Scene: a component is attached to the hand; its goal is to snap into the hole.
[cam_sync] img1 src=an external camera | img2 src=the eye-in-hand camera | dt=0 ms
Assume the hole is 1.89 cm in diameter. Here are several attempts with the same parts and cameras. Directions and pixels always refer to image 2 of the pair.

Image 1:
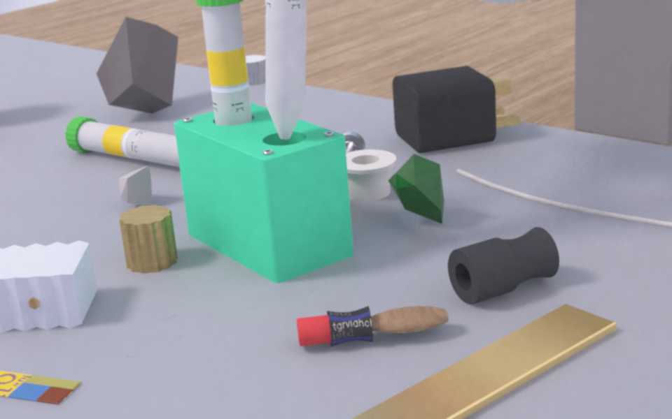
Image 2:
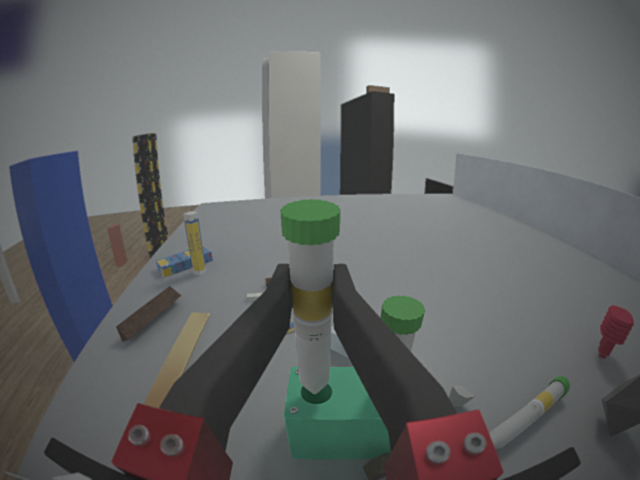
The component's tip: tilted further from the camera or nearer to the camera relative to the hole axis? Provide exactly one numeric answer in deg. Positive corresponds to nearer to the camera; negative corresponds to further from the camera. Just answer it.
-7
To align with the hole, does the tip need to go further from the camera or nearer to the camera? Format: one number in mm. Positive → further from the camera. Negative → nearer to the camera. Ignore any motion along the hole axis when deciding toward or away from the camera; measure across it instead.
-0.4
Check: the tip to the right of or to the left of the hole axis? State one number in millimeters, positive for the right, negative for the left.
-0.9
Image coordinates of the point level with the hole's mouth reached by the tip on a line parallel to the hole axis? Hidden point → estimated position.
x=314, y=391

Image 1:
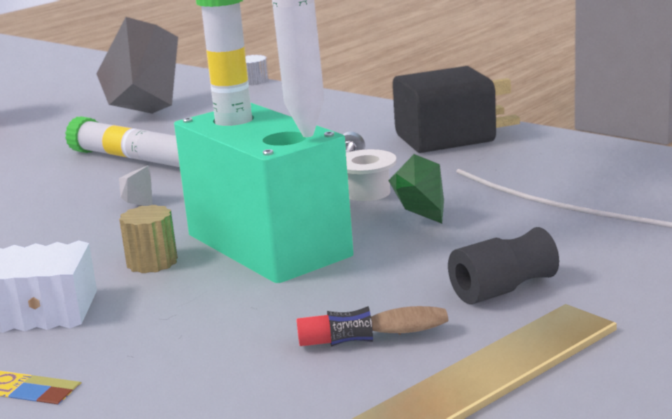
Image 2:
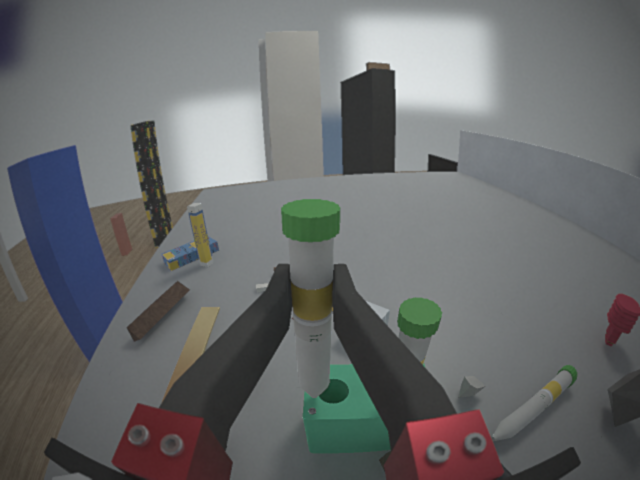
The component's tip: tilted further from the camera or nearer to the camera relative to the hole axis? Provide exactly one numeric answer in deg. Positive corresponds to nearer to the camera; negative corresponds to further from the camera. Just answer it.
0
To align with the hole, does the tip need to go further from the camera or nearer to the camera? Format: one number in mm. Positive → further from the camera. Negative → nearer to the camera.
4.2
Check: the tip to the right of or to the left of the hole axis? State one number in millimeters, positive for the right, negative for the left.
-11.2
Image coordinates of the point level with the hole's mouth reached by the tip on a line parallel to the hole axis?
x=314, y=397

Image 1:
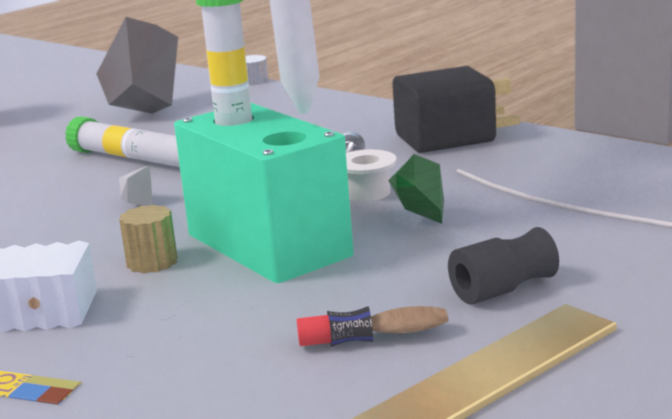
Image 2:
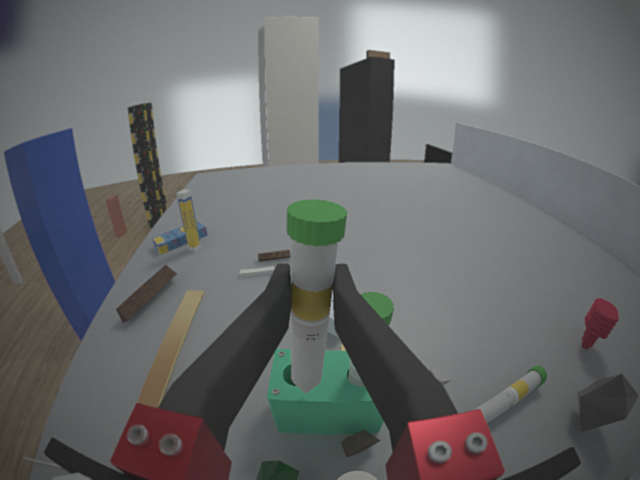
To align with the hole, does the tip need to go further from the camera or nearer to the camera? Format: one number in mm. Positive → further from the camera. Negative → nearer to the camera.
16.6
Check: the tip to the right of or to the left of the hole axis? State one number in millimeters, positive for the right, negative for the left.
4.4
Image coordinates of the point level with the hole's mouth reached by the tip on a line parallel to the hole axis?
x=306, y=394

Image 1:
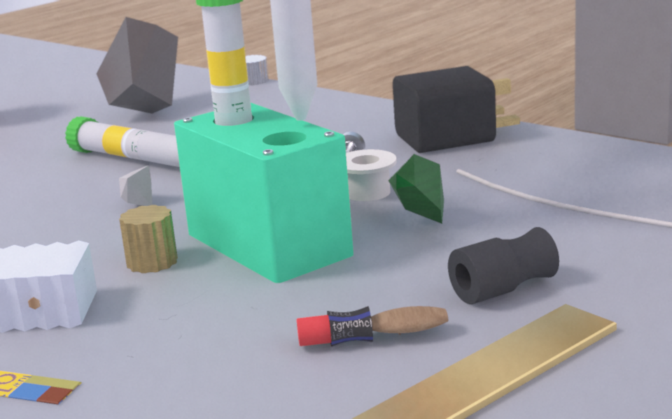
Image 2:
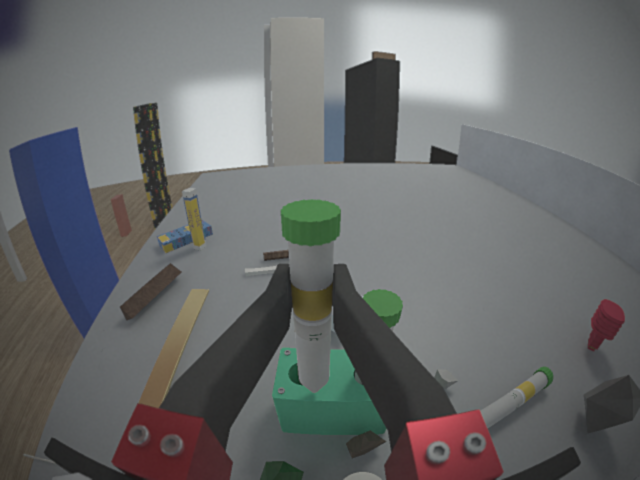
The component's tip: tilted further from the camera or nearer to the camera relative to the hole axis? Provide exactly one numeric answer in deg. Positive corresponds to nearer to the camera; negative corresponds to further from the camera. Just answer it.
0
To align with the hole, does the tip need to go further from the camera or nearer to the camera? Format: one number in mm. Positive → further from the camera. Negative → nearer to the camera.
15.4
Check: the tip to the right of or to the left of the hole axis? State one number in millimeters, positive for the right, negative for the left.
6.4
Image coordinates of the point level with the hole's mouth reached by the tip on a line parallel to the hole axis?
x=314, y=392

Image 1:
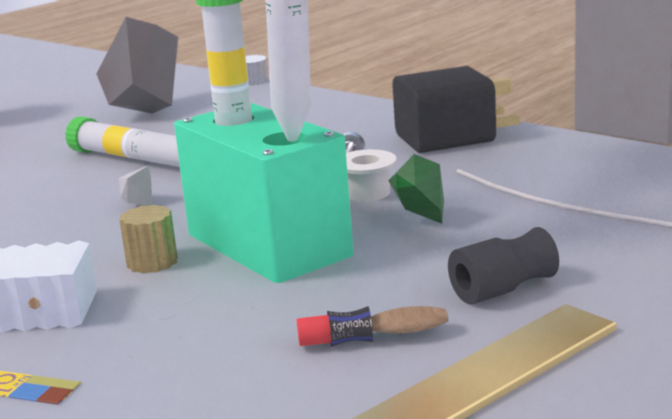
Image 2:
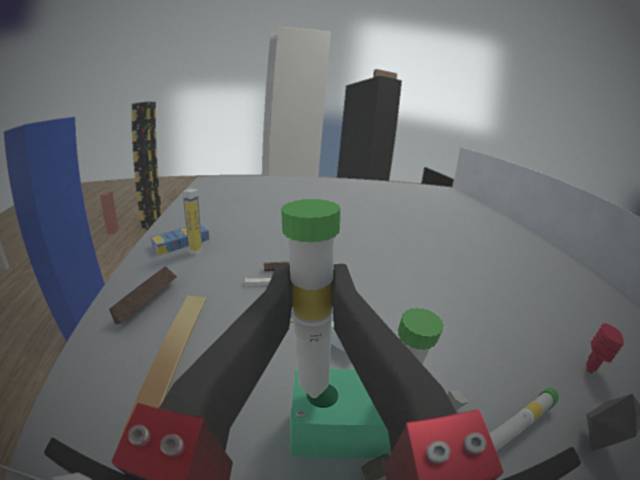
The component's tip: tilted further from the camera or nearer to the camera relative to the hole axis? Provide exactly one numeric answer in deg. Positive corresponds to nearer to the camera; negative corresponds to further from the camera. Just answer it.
-1
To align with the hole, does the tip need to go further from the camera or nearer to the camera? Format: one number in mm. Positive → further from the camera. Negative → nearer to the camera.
1.3
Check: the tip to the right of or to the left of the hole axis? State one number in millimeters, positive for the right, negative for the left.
-4.6
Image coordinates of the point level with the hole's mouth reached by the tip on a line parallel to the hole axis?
x=314, y=395

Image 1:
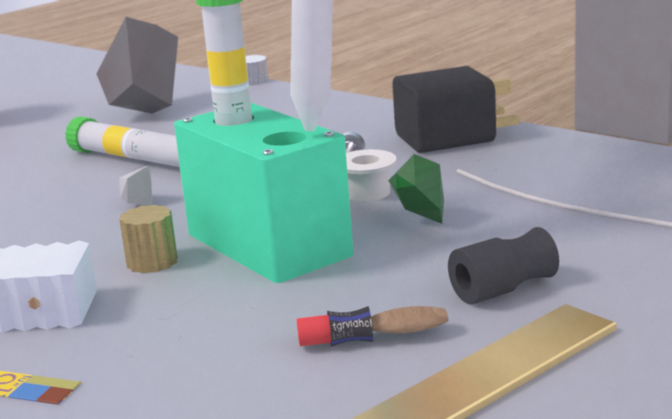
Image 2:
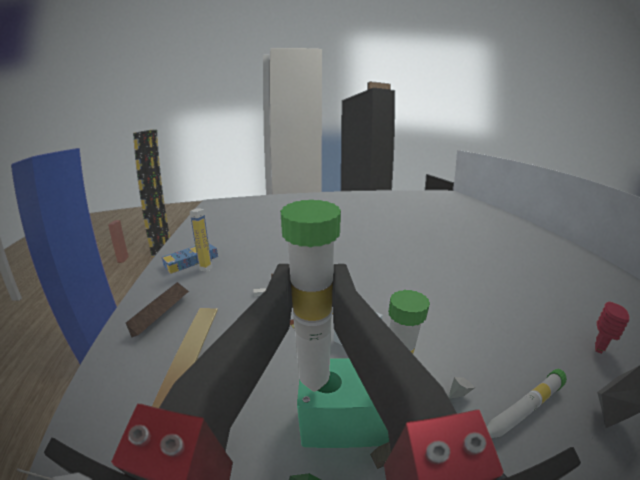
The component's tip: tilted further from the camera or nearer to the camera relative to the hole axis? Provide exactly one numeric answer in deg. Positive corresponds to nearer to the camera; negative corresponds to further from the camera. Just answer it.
-7
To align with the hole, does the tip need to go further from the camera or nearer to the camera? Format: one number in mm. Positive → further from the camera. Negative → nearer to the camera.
8.2
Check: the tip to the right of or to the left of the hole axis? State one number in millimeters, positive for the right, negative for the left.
-7.5
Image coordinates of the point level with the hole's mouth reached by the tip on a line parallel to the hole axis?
x=314, y=391
